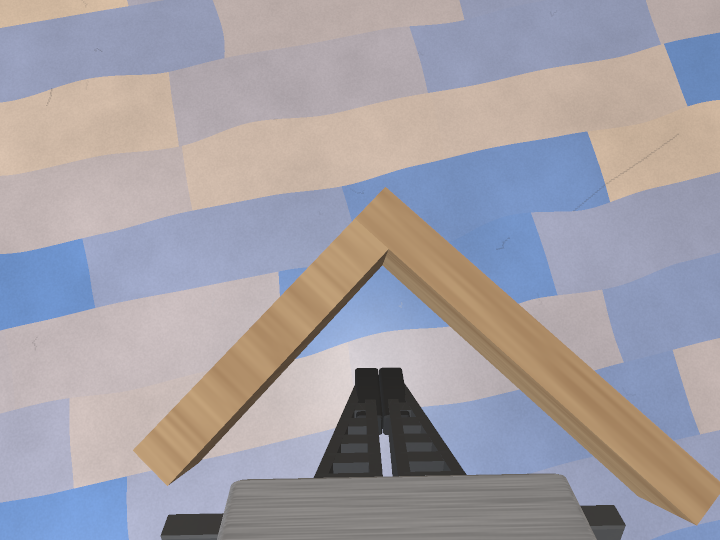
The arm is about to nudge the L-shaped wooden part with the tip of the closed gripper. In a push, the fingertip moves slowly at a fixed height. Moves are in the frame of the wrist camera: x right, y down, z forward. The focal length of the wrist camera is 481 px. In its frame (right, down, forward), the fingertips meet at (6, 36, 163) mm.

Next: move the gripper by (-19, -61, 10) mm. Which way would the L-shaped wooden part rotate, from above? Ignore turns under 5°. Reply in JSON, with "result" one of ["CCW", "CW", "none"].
{"result": "CW"}
